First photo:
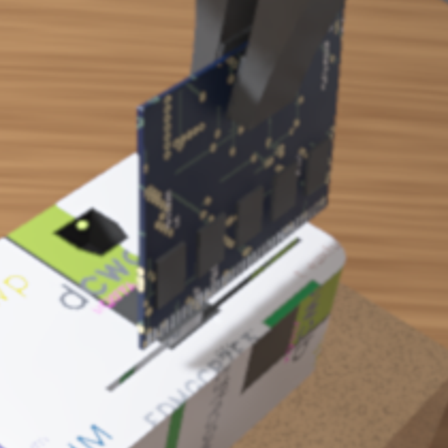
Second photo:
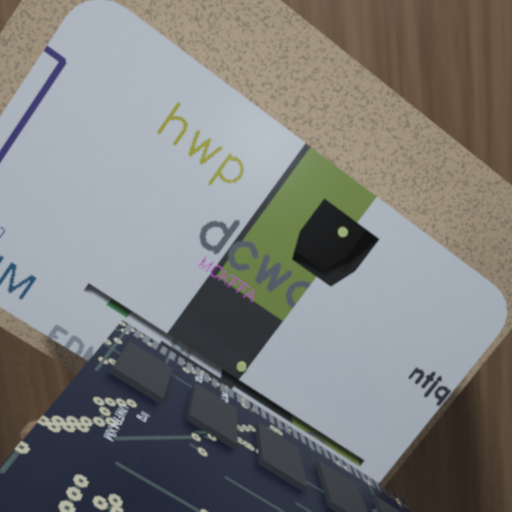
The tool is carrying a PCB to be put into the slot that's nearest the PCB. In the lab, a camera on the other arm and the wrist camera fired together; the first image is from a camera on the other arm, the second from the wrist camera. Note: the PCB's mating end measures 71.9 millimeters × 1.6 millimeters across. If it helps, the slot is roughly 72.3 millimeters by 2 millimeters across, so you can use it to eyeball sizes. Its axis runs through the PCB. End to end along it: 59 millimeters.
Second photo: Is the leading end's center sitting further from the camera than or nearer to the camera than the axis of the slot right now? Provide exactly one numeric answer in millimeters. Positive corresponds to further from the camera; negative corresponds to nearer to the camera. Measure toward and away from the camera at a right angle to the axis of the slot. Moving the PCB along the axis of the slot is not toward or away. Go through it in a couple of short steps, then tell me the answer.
The second photo: leading end at (268, 416), slot at (231, 379)
The first photo: leading end at (240, 272), slot at (211, 308)
Let g be the gap along the axis, d the offset away from the second photo's camera, and s the offset to the right in the second photo
s ≈ 8.3 mm
In the second photo it looks 6.4 mm out along the axis: 0.47 g + 0.88 d - 0.07 s = 6.4
In the first photo it looks 9.4 mm out along the axis: 0.73 g + 0.02 d + 0.68 s = 9.4
Solving: g = 5.0 mm, d = 5.3 mm
So: 5.3

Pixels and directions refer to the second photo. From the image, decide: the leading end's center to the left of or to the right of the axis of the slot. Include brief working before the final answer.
Leading end at (268, 416), slot at (231, 379)
Gap along the axis ≈ 5.0 mm
Pushed straight in, it lands at (268, 403)
Its miss has a component of 38.1 px to the right
Scale that way ≈ 4.61 px/mm
Offset = 38.1 / 4.61 = 8.3 mm
So: right

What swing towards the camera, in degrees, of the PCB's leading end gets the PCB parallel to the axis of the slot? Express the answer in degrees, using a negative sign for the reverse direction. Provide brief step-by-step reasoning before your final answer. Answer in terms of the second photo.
Leading end at (268, 416)
20 mm back along its center line: (277, 474)
If it were straight, that would be at (268, 486)
The difference has a component of 11.3 px nearer to the camera
At about 5.44 px/mm, that's 11.3 / 5.44 = 2.1 mm
Its rear end leans asin(2.1 / 20) = 6° that way, so its leading end points further from the camera
So: 6

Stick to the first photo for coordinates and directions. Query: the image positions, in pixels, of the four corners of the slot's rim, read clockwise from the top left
(107, 385), (294, 238), (300, 242), (114, 390)

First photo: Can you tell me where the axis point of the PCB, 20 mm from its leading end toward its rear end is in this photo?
(244, 200)

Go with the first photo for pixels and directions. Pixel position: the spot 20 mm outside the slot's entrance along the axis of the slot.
(223, 242)

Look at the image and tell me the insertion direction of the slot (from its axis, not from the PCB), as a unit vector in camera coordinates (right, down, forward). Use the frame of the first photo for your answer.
[0.01, 0.70, 0.72]

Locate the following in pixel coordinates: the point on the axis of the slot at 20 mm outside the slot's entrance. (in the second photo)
(223, 437)

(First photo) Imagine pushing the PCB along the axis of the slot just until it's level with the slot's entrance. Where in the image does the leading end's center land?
(237, 288)
